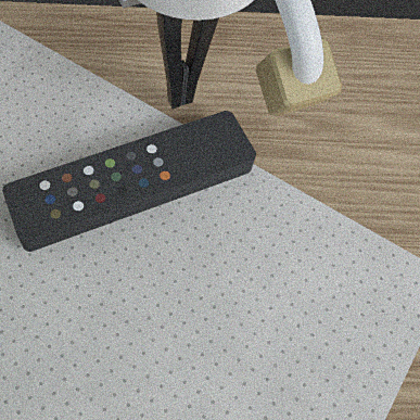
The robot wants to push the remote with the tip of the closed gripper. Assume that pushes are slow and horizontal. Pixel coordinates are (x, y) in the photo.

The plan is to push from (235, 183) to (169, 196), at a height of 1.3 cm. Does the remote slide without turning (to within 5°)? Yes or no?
Yes
